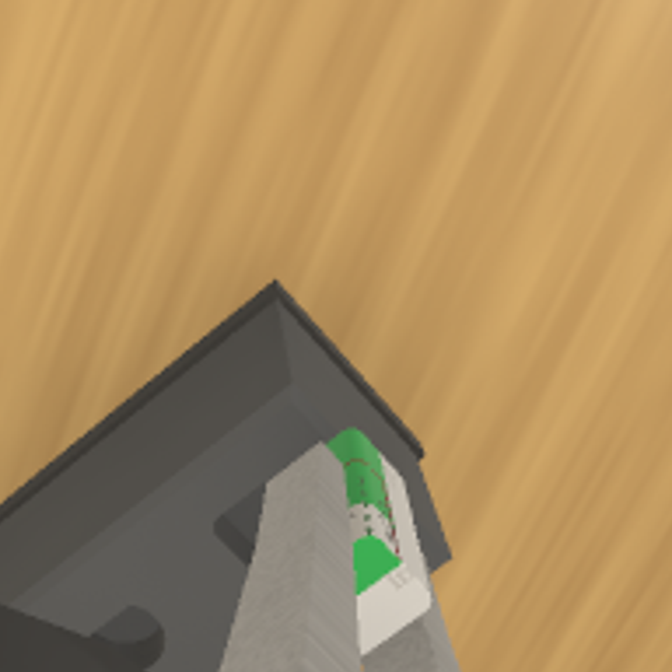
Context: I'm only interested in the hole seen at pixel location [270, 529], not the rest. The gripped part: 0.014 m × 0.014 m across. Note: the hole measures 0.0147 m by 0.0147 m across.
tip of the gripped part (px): [346, 482]
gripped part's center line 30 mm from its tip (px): [359, 576]
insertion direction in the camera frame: [-0.05, -0.42, 0.90]
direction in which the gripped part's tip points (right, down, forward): [0.01, -0.36, 0.93]
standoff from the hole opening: 0.41 cm
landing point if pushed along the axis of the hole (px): [343, 469]
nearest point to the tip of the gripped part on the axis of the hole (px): [272, 542]
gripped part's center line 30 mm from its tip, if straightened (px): [371, 589]
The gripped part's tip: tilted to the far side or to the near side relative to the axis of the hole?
far side
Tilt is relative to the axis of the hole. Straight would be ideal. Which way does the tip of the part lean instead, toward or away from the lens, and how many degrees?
Away from the lens, 4°
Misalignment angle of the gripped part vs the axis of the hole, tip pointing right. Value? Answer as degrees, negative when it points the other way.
3
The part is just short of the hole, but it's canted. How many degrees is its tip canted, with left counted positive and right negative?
-3°
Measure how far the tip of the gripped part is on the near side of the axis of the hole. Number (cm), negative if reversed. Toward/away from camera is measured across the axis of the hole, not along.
0.84
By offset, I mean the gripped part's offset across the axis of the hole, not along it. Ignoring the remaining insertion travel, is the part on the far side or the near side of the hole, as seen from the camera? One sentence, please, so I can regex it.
It is on the near side.
